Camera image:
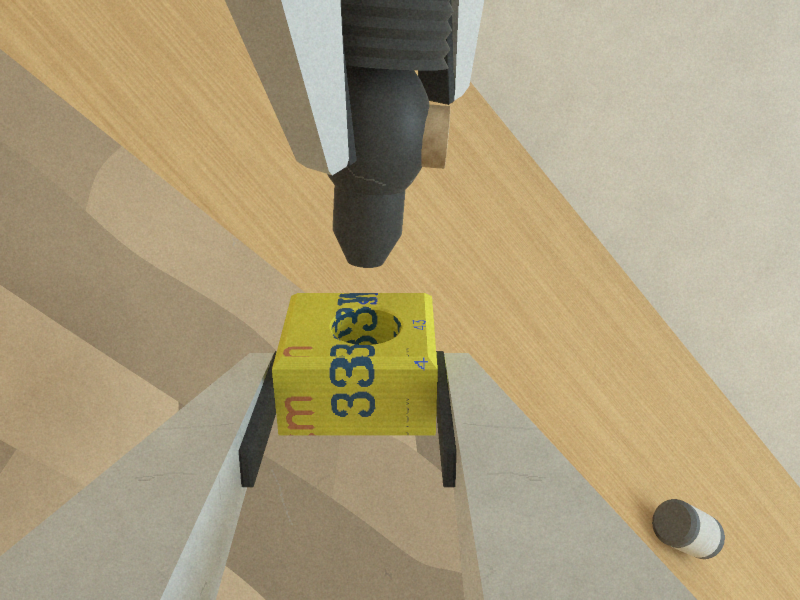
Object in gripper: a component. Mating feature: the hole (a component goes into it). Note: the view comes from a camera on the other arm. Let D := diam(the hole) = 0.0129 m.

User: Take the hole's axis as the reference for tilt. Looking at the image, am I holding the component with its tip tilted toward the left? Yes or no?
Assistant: Yes
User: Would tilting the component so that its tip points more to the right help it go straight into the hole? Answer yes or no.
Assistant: yes
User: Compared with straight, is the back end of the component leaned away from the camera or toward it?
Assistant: Away from the camera
